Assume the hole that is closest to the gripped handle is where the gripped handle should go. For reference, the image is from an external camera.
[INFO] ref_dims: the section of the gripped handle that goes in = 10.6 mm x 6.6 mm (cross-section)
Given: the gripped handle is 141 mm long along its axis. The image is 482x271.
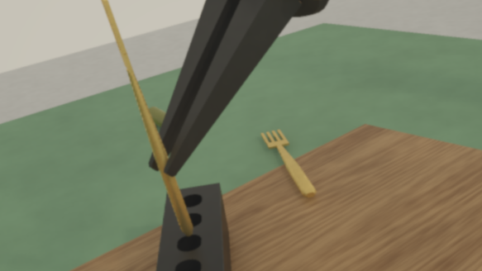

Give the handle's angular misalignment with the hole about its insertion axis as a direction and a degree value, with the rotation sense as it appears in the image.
anticlockwise 15 deg
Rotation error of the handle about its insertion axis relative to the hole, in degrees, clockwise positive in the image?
-15
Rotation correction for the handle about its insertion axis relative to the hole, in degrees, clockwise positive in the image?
+15
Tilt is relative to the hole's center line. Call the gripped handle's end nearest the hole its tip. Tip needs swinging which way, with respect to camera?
Toward the camera.
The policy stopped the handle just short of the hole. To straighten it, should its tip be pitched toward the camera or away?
Its tip should be pitched toward the camera.
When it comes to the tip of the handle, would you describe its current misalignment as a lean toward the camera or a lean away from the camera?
Away
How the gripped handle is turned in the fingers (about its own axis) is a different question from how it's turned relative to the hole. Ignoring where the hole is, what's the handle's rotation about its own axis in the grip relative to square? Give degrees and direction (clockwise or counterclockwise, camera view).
26° clockwise
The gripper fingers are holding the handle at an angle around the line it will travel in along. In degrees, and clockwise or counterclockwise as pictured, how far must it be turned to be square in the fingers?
26 degrees, counterclockwise
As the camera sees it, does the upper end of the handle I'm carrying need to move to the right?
Yes
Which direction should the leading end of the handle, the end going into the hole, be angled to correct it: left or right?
left
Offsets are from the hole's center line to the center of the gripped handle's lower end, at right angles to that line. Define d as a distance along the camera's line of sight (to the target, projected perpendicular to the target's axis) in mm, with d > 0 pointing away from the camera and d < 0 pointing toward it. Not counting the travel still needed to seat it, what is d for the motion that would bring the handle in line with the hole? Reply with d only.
-5.5
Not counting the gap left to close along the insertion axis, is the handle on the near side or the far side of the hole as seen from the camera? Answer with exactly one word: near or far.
far
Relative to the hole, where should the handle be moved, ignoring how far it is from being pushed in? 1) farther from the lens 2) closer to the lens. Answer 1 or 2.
2
